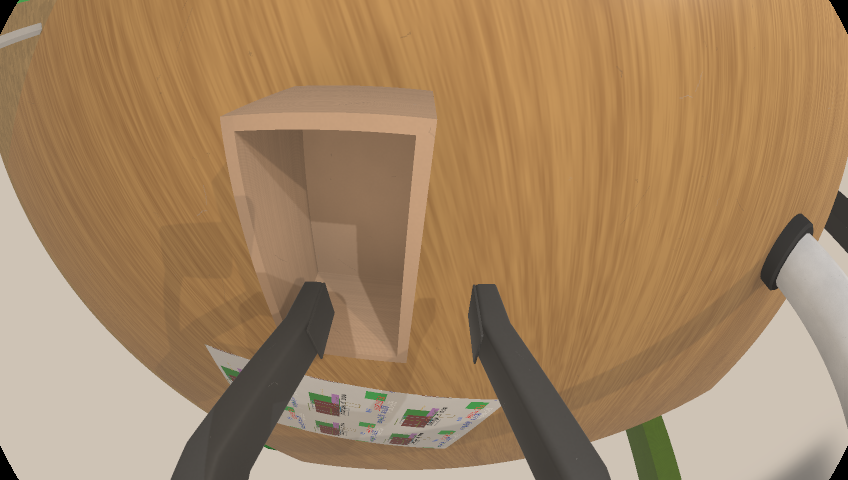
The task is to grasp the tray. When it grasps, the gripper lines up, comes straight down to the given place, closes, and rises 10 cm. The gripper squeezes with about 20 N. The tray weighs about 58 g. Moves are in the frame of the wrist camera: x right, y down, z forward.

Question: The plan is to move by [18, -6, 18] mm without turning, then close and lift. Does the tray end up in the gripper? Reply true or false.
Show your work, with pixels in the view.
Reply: Open fingertips: [382, 277] and [504, 277]
Their height above the table: 18 mm
Way in: clear.
The fingers overlap it by 29 mm from their tips.
Width at the pads: 4 mm
Once gripped, the pads press on it head-on.
Weight: about 58 g
Center of mass: [348, 223], 36 mm horizontally from the middle of where it's gripped
The pads can hold that.
Answer: true

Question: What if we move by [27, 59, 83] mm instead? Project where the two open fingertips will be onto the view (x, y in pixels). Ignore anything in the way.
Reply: [410, 358] and [487, 357]

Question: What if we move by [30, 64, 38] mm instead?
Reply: [413, 396] and [508, 393]
